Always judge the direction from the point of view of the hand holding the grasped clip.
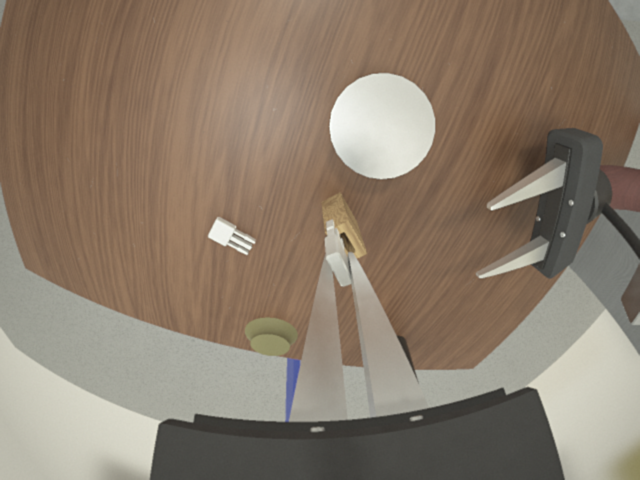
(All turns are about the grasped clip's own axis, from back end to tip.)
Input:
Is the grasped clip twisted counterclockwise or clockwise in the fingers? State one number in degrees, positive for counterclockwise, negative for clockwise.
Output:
+24
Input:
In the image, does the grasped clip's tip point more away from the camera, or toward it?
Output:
Away
